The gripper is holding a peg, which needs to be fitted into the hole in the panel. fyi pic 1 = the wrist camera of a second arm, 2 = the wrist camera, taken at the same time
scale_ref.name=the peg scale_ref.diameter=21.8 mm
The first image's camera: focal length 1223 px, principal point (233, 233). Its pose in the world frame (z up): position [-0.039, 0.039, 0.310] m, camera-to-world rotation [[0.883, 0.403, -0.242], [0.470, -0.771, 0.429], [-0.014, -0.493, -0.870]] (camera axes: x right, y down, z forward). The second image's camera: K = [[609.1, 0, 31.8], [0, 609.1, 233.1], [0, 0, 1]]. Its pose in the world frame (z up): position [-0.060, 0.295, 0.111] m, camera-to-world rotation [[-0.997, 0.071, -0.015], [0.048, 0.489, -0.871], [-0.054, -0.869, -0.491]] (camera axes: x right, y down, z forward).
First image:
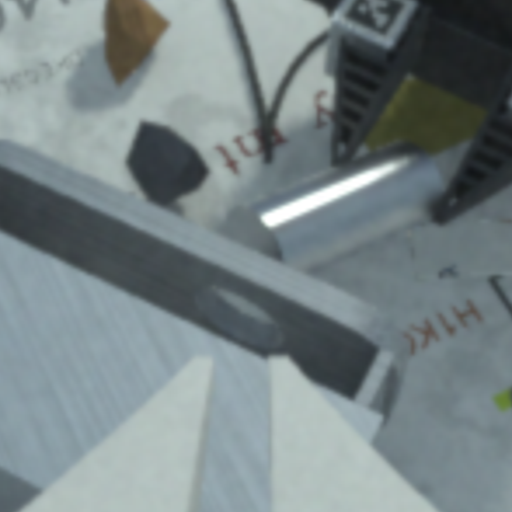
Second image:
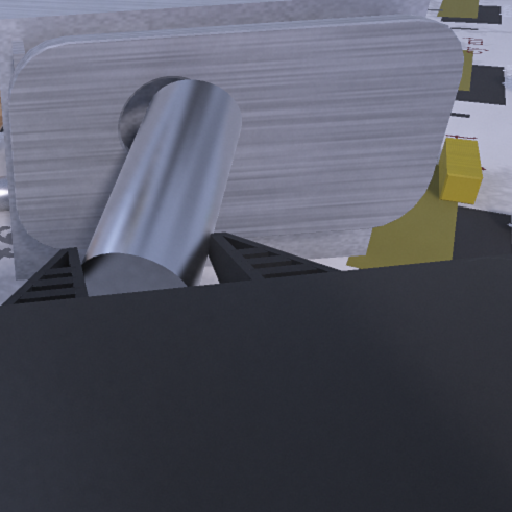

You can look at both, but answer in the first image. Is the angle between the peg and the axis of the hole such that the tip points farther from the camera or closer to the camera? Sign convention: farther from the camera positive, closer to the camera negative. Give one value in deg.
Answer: -14

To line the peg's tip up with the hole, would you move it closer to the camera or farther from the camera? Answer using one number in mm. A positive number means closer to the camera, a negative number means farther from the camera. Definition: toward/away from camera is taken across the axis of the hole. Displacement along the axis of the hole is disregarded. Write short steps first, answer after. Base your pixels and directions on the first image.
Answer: The first image: tip at (253, 250), hole at (252, 293)
The second image: tip at (193, 119), hole at (166, 125)
Let g be the gap along the axis, d the offset away from the first image's camera, and s the offset to the right in the first image
s ≈ -4.9 mm
In the first image it looks 8.7 mm out along the axis: 0.92 g - 0.4 d = 8.7
In the second image it looks 2.7 mm out along the axis: 0.41 g + 0.85 d - 0.34 s = 2.7
Solving: g = 8.3 mm, d = -2.8 mm
Final answer: -2.8

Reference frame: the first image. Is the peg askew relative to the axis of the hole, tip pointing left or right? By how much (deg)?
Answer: left, 29°

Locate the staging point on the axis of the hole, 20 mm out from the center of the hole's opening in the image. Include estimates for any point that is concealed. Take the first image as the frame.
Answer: (291, 227)

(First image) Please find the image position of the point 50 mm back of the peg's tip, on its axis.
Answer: (405, 184)

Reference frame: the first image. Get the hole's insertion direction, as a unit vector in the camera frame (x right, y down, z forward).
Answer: [-0.47, 0.77, -0.43]

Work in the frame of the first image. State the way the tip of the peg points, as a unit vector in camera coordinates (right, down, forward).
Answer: [-0.78, 0.33, -0.54]

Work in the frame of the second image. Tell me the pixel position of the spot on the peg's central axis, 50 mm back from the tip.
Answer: (137, 283)

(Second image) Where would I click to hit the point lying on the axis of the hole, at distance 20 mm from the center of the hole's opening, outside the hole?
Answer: (188, 155)

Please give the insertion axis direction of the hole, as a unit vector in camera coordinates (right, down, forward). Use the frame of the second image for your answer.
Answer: [-0.05, -0.49, 0.87]

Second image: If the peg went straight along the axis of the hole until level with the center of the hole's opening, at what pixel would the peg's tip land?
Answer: (184, 108)

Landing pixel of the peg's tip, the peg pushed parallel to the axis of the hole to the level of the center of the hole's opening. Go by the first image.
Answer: (236, 278)
